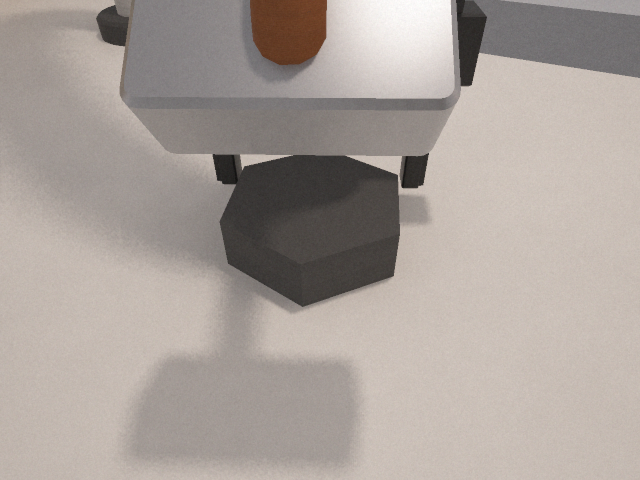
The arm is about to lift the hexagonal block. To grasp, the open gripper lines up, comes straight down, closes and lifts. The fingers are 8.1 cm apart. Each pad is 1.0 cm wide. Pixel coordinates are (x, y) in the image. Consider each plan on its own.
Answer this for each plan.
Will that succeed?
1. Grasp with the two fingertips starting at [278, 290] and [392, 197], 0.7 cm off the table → Yes.
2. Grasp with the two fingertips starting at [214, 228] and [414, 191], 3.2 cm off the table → No.
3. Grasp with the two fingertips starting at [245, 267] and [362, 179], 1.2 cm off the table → Yes.
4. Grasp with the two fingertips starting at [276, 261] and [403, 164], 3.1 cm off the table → No.
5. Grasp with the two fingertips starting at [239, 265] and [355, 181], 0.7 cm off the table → Yes.
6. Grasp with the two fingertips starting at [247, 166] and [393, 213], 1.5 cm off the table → No.
